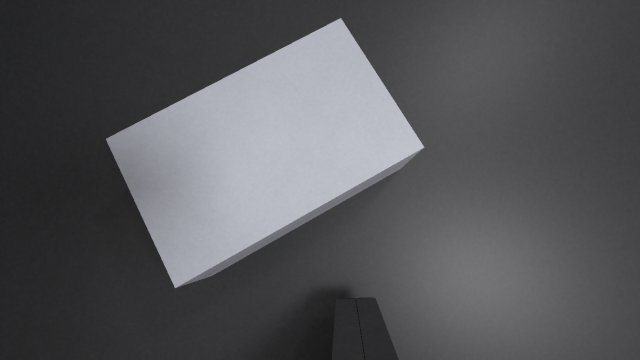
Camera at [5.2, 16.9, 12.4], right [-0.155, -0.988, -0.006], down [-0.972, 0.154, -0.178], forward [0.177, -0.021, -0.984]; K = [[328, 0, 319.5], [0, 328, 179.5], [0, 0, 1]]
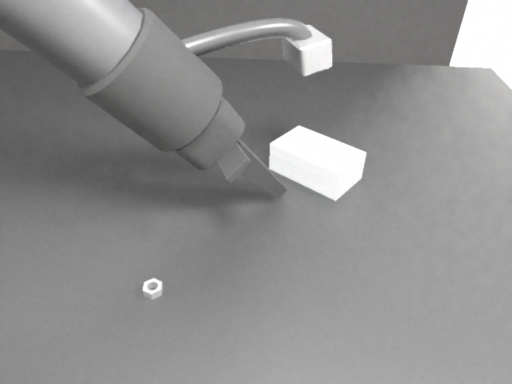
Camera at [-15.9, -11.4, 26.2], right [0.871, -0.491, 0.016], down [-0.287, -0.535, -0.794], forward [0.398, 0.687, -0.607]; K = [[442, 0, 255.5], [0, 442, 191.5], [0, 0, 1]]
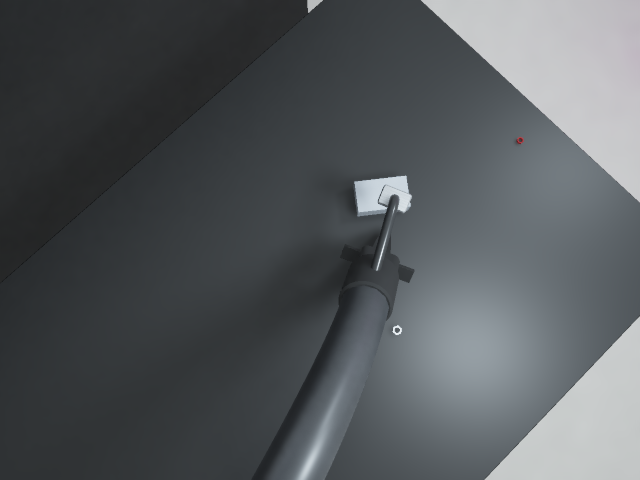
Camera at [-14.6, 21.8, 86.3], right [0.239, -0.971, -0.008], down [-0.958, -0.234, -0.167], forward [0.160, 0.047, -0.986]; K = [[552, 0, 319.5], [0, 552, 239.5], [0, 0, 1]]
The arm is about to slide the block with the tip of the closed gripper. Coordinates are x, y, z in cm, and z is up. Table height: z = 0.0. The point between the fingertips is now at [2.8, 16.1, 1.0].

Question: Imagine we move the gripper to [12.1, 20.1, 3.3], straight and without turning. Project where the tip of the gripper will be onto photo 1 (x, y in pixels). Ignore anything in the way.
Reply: [182, 30]

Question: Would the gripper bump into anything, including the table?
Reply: Yes.
